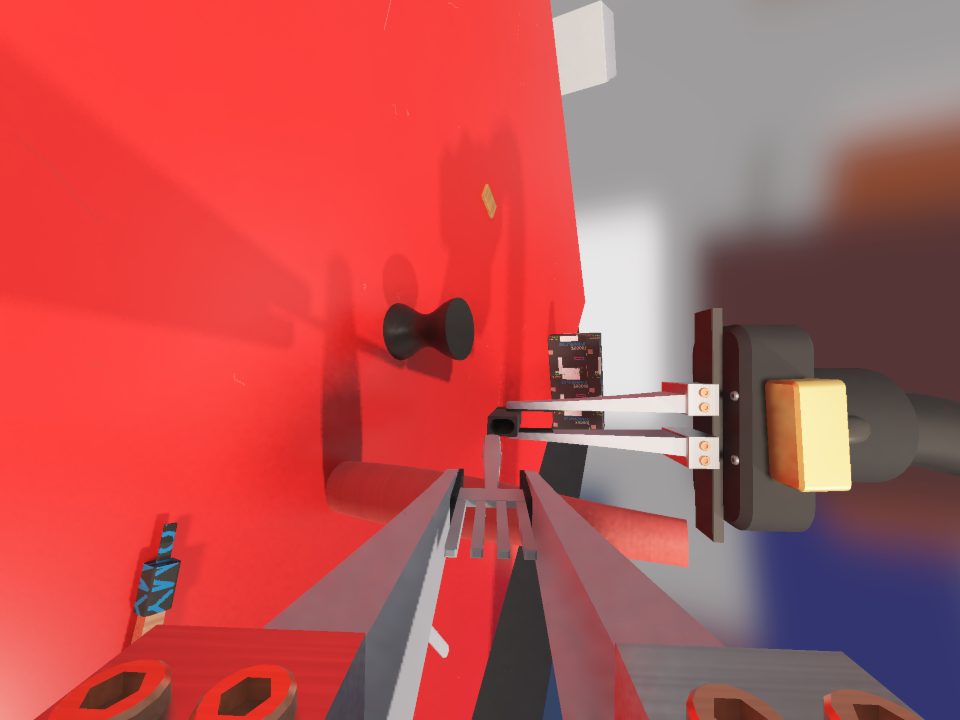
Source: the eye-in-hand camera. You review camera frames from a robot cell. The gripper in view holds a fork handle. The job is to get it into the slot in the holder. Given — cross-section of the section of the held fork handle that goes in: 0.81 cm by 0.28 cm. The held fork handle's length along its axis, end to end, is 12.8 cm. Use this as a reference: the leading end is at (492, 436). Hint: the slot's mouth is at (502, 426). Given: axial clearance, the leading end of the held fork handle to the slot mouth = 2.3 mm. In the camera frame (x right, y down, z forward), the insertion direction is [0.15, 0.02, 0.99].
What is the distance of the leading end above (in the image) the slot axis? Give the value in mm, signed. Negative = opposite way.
-4.9

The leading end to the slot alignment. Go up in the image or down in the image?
Up

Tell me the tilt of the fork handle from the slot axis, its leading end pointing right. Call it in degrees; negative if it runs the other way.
-6

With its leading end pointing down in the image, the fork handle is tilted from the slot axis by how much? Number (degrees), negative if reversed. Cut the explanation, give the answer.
0

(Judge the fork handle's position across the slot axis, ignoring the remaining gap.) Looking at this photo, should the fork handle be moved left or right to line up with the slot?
It should be moved right.

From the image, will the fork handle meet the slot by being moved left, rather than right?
No
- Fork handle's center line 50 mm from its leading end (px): (491, 459)
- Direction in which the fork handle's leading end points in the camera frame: [0.03, 0.01, 1.00]
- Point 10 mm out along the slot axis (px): (500, 429)
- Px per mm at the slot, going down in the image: 1.9
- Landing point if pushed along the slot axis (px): (492, 435)
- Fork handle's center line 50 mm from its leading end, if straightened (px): (477, 458)
